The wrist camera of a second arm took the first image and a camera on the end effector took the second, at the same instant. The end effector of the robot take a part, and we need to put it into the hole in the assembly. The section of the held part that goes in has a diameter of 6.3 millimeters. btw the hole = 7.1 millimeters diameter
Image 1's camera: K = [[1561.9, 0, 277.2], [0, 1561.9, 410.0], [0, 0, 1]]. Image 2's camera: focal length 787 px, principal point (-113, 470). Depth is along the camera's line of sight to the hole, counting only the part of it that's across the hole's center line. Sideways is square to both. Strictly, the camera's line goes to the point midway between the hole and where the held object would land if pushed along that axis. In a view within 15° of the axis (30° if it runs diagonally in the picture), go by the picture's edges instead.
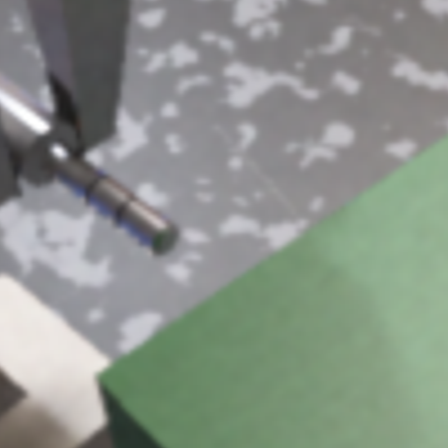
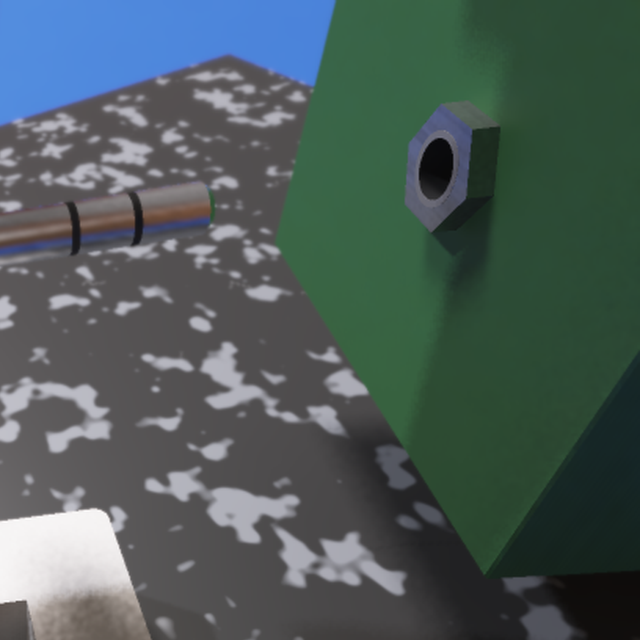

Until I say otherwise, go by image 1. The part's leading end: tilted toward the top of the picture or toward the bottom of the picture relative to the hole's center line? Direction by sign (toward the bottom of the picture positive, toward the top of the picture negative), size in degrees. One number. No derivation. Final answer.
-5

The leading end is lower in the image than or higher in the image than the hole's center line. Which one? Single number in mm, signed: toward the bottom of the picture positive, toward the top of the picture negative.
+1.8

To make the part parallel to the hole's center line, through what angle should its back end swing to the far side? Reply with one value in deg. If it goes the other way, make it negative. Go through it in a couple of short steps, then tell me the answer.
Leading end at (168, 243)
30 mm back along its center line: (50, 155)
If it were straight, that would be at (64, 146)
The difference has a component of 4.9 px to the near side
At about 3.72 px/mm, that's 4.9 / 3.72 = 1.3 mm
Its back end leans asin(1.3 / 30) = 2° that way, so its leading end points to the far side
=> +2

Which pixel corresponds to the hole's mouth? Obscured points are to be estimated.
(278, 330)

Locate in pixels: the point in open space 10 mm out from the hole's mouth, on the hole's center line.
(238, 293)

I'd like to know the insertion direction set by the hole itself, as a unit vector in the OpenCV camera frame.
[0.64, 0.62, -0.46]

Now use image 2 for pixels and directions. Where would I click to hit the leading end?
(207, 207)

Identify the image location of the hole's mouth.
(435, 169)

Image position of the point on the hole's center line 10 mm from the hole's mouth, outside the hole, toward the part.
(348, 179)

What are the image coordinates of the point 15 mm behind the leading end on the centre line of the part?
(86, 226)

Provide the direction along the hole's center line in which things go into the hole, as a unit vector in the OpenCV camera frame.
[0.99, -0.08, -0.10]

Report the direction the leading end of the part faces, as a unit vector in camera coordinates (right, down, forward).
[0.99, -0.15, -0.03]

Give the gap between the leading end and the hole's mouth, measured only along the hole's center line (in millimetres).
26.7

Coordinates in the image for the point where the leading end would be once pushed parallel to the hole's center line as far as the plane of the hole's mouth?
(439, 182)

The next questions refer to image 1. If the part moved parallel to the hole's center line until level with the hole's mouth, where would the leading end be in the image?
(270, 338)

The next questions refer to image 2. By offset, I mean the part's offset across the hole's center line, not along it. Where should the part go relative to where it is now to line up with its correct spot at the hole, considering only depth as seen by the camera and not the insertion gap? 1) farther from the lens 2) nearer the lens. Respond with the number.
1
